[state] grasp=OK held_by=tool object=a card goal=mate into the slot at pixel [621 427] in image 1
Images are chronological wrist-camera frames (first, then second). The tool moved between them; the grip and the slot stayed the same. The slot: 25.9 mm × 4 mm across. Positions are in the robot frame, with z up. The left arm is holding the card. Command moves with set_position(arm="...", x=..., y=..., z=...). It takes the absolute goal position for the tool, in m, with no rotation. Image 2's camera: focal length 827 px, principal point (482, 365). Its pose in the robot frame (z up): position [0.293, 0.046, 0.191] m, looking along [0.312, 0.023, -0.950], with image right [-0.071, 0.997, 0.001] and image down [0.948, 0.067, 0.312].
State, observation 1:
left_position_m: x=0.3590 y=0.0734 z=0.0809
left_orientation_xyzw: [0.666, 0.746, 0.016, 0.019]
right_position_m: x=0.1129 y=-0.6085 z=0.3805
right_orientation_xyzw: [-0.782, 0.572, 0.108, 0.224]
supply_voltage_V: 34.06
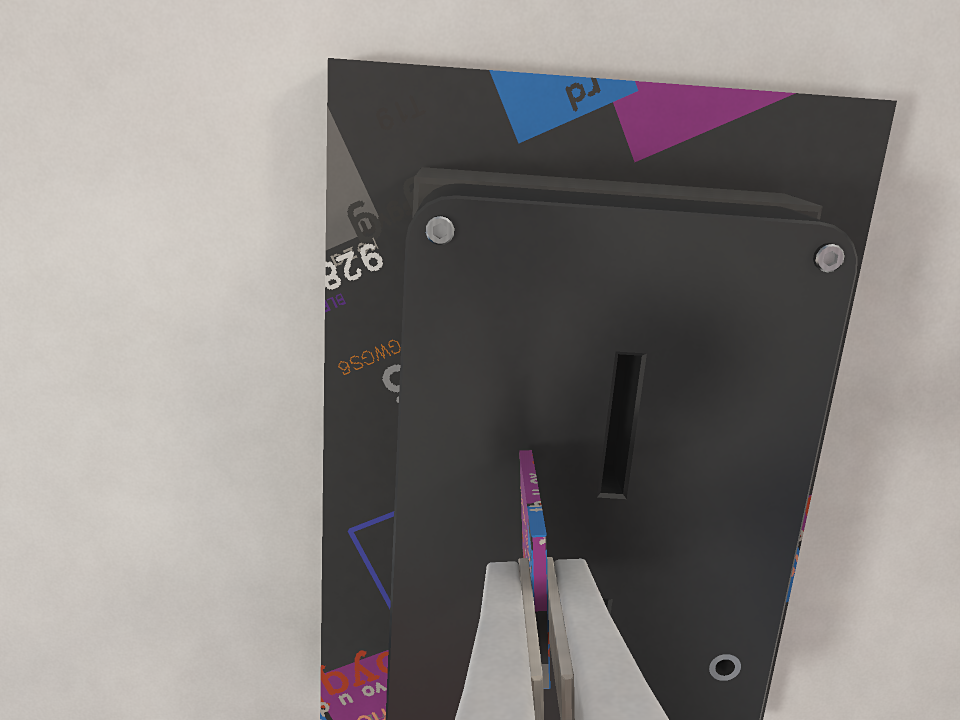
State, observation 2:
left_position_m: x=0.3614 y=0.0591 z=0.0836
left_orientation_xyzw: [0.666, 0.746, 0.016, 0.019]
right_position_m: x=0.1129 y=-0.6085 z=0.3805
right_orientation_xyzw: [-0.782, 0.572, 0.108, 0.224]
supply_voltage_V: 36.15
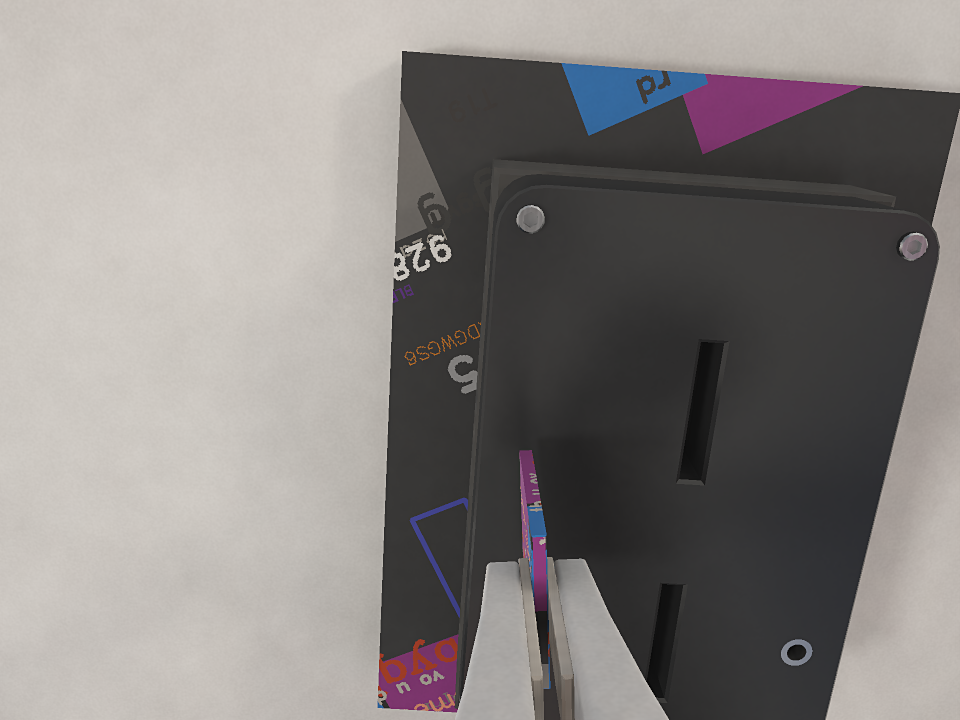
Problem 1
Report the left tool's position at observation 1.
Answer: x=0.3590 y=0.0734 z=0.0809
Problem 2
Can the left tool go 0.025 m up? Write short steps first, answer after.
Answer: Now at x=0.3614 y=0.0591 z=0.0836
Move by x=0.0000 y=0.0000 z=0.0250
x: 0.3614 + 0.0000 = 0.3614
y: 0.0591 + 0.0000 = 0.0591
z: 0.0836 + 0.0250 = 0.1086
Answer: set_position(arm="left", x=0.3614, y=0.0591, z=0.1086)
